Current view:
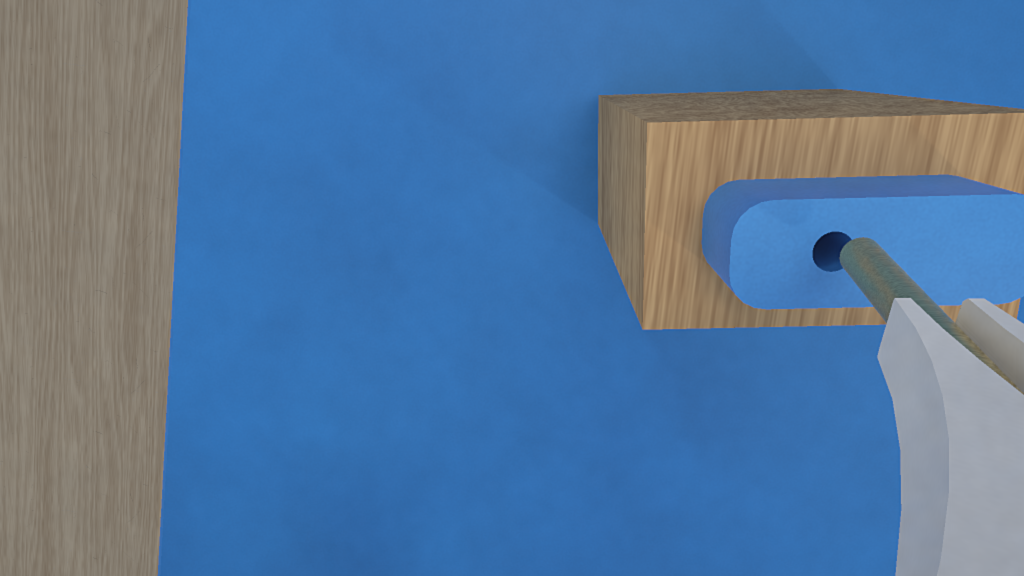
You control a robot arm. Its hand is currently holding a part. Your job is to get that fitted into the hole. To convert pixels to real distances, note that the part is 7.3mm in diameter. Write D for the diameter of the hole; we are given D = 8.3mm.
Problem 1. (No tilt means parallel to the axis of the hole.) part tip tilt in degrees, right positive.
5.5

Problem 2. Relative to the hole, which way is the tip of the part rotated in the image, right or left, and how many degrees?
Right, 5.5 degrees

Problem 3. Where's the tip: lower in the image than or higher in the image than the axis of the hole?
higher

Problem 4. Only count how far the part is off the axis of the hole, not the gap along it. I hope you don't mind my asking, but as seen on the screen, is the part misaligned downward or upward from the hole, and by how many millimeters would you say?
Upward, 2.0 mm

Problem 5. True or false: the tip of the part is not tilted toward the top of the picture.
False

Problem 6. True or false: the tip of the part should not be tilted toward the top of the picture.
True

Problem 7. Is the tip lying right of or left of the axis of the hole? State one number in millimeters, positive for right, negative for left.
0.5

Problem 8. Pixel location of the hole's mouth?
[833, 251]

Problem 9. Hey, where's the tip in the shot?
[860, 255]

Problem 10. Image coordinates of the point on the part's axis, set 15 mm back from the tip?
[888, 288]

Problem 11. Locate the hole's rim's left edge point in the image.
[812, 251]

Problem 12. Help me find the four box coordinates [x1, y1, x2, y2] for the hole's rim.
[812, 231, 854, 271]

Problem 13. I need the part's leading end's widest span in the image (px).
43 px

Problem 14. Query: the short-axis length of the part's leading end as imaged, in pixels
36 px

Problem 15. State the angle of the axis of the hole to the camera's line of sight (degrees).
26.2°

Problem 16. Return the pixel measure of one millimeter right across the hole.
5.1

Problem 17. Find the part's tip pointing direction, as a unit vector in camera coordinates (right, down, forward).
[0.11, -0.38, 0.92]

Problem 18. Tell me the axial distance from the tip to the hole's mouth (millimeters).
10.9 mm

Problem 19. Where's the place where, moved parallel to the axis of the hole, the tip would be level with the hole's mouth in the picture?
[837, 241]
